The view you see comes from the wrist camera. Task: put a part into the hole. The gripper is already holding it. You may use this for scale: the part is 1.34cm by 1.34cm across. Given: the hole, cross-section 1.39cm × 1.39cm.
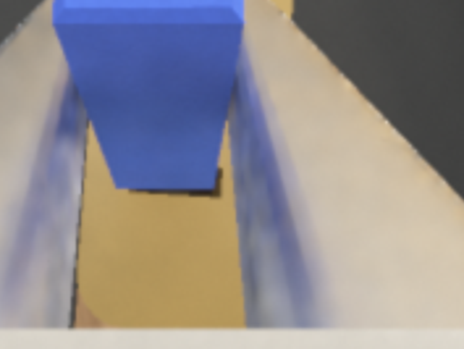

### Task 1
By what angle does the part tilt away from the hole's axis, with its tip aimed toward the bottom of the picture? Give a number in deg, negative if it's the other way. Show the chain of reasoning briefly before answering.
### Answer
Tip at (164, 140)
50 mm back along its center line: (158, 59)
If it were straight, that would be at (165, 86)
The difference has a component of 27.2 px toward the top of the picture
At about 9.87 px/mm, that's 27.2 / 9.87 = 2.8 mm
Its top leans asin(2.8 / 50) = 3° that way, so its tip points toward the bottom of the picture
So: 3
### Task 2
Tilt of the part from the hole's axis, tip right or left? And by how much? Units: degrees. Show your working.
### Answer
Tip at (164, 140)
50 mm back along its center line: (158, 59)
If it were straight, that would be at (165, 86)
The difference has a component of 6.7 px left
At about 9.81 px/mm, that's 6.7 / 9.81 = 0.7 mm
Its top leans asin(0.7 / 50) = 1° that way, so its tip points right
So: right, 1°
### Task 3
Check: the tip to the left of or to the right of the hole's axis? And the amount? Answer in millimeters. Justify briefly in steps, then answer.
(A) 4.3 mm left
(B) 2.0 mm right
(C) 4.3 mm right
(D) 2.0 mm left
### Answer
Tip at (164, 140), hole at (177, 147)
Gap along the axis ≈ 14.2 mm
Pushed straight in, it lands at (164, 151)
Its miss has a component of 13.0 px left
Scale that way ≈ 6.58 px/mm
Offset = 13.0 / 6.58 = 2.0 mm
So: D
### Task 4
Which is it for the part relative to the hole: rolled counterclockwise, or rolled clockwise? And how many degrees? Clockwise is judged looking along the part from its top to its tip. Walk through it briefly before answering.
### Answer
Across its tip, its midline runs from (123, 140) to (205, 140)
Matched to the hole, that would run from (123, 138) to (205, 143)
So it's rolled about 4° counterclockwise
So: counterclockwise, 4°
